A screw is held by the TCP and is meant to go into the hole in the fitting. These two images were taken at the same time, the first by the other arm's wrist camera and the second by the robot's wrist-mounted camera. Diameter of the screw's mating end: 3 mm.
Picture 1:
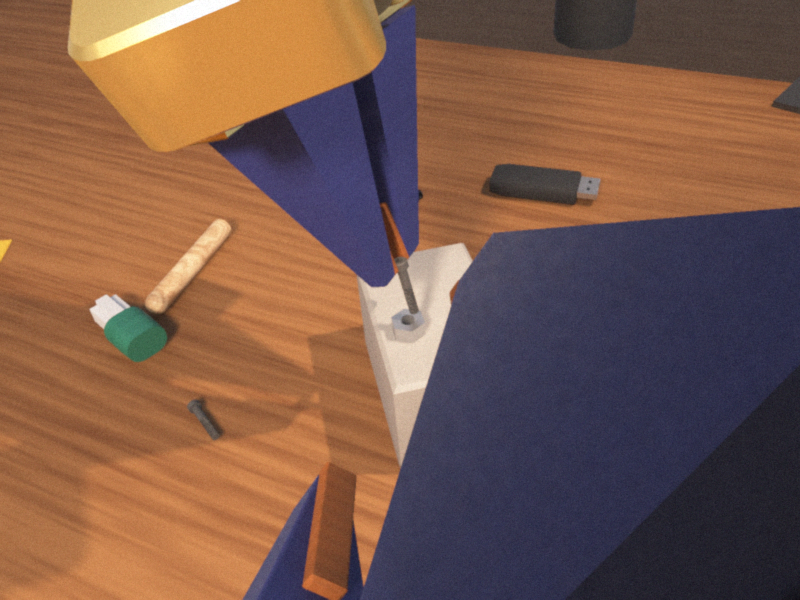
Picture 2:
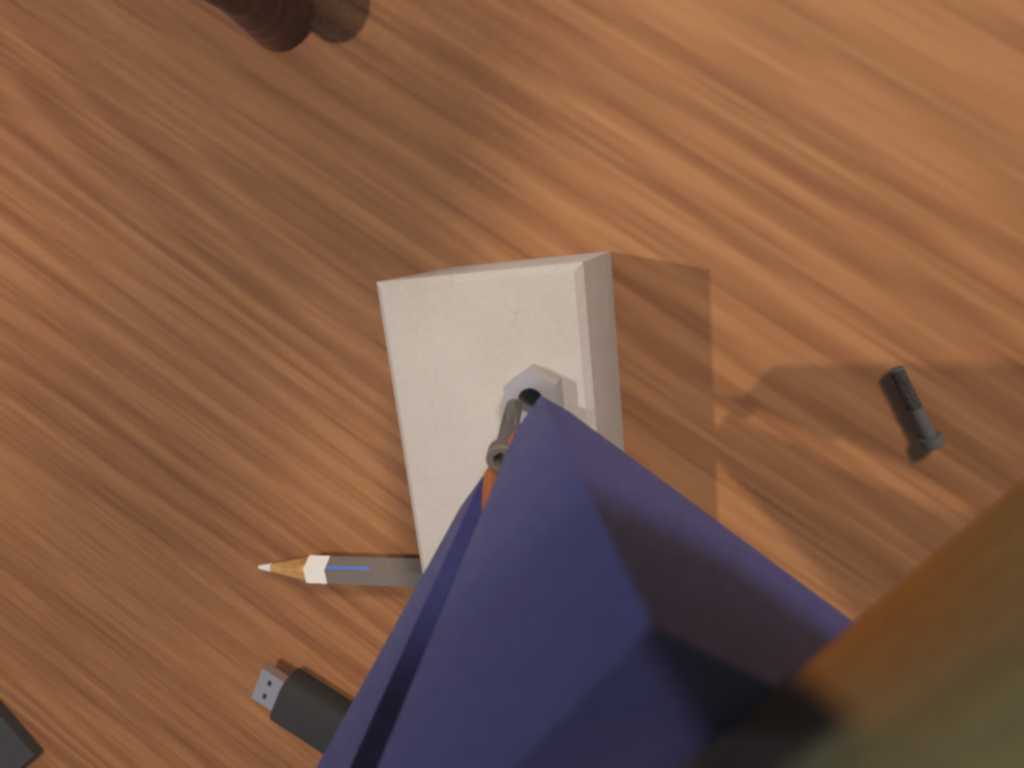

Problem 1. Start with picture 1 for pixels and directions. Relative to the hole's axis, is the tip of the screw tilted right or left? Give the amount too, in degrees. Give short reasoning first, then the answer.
Tip at (414, 311)
10 mm back along its center line: (406, 285)
If it were straight, that would be at (412, 286)
The difference has a component of 6.1 px left
At about 3.39 px/mm, that's 6.1 / 3.39 = 1.8 mm
Its back end leans asin(1.8 / 10) = 10° that way, so its tip points right
So: 10° right
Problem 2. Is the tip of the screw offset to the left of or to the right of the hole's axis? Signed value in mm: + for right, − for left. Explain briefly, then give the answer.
Tip at (414, 311), hole at (408, 319)
Gap along the axis ≈ 2.7 mm
Pushed straight in, it lands at (414, 318)
Its miss has a component of 7.0 px right
Scale that way ≈ 3.27 px/mm
Offset = 7.0 / 3.27 = 2.1 mm
So: 2.1
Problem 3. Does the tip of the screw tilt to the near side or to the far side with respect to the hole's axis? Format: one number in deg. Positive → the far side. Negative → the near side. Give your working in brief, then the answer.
If it were straight, the screw would be seen about 48° from end-on
It's seen about 55° from end-on
Its back end leans 55 - 48 = 7° to the far side, so its tip points to the near side
So: -7
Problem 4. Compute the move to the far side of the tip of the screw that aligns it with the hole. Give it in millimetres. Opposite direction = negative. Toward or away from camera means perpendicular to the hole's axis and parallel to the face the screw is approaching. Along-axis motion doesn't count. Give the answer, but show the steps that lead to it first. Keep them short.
Picture 1: tip at (414, 311), hole at (408, 319)
Picture 2: tip at (514, 406), hole at (530, 400)
Let g be the gap along the axis, d the offset away from picture 1's camera, and s the offset to the right in picture 1
s ≈ 2.1 mm
In picture 1 it looks 2.3 mm out along the axis: 0.73 g + 0.68 d = 2.3
In picture 2 it looks -1.5 mm across the axis (right is positive): 0.57 d - 0.82 s = -1.5
Solving: g = 2.8 mm, d = 0.4 mm
So: -0.4
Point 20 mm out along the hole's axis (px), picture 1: (404, 269)
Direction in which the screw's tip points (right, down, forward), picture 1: [0.25, 0.79, 0.56]
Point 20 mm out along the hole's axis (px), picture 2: (496, 439)
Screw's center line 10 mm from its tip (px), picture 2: (508, 432)
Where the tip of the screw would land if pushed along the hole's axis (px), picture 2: (518, 401)
